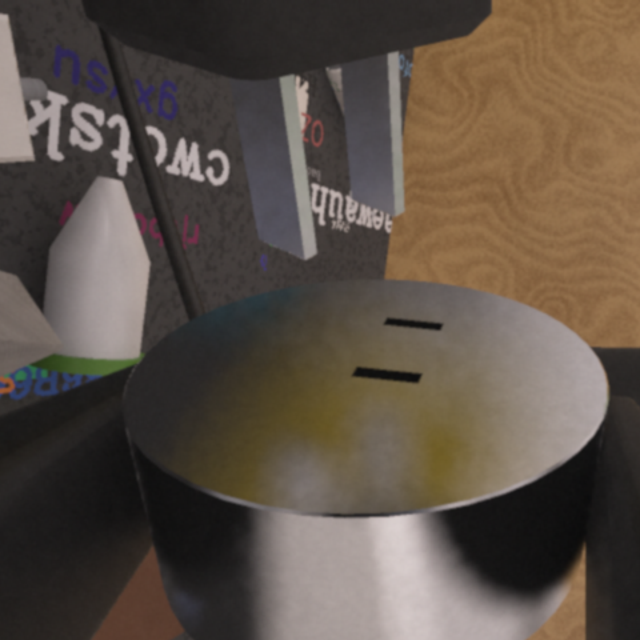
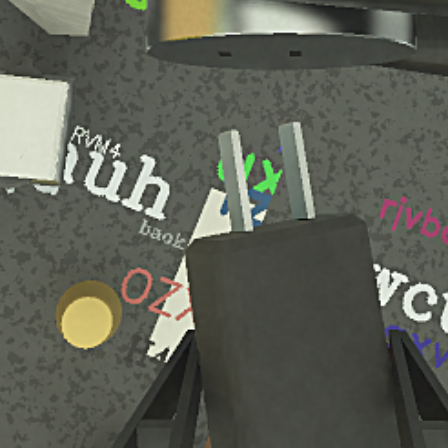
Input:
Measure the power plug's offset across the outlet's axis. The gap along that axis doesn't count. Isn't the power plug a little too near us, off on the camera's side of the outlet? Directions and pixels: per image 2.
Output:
No
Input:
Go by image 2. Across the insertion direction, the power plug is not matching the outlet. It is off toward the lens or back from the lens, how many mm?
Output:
Back from the lens, 6.9 mm.
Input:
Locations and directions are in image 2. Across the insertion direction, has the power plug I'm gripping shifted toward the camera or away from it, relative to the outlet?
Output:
It has shifted away from the camera.
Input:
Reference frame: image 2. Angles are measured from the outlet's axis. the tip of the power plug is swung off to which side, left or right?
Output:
left
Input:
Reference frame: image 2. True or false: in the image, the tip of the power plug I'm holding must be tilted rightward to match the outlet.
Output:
True
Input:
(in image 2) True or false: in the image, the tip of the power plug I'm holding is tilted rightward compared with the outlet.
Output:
False
